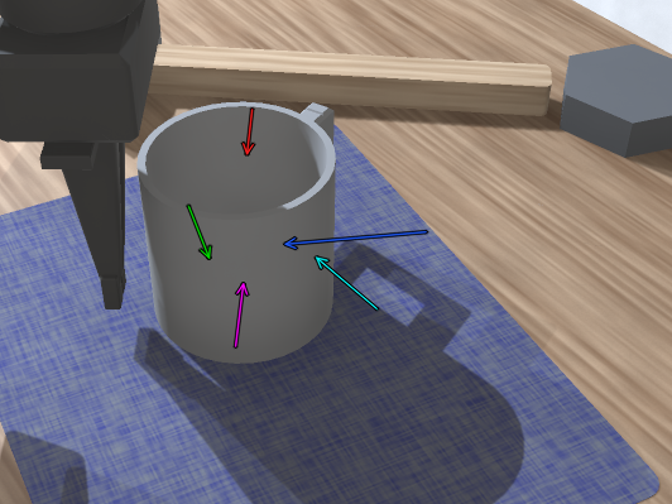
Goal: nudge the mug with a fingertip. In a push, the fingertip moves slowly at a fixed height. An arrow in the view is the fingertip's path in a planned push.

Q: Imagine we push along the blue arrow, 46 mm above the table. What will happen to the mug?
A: It slides, and turns clockwise by about 15° (seen from above).
